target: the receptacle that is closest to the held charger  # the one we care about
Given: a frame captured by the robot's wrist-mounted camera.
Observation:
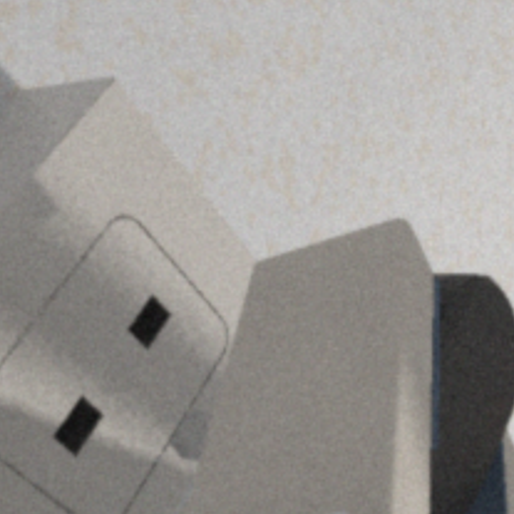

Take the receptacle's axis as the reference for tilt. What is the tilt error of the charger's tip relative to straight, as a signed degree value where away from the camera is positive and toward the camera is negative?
-3.3°
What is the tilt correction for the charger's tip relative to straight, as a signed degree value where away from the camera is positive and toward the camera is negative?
+3.3°
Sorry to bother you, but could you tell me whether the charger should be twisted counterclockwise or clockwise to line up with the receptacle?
Counterclockwise
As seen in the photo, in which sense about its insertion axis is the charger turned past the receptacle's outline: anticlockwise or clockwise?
clockwise
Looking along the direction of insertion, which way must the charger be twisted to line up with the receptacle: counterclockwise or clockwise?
counterclockwise
